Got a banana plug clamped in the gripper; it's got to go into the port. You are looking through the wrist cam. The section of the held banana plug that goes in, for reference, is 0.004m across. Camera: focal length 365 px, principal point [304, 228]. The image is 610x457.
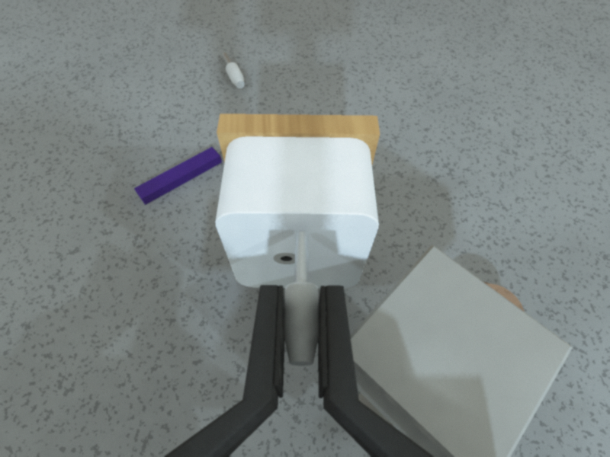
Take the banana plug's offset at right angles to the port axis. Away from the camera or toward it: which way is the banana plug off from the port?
toward

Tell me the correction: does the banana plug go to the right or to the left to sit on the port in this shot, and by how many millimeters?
To the left, 5 millimeters

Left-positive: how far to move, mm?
5 mm

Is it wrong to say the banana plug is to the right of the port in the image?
No
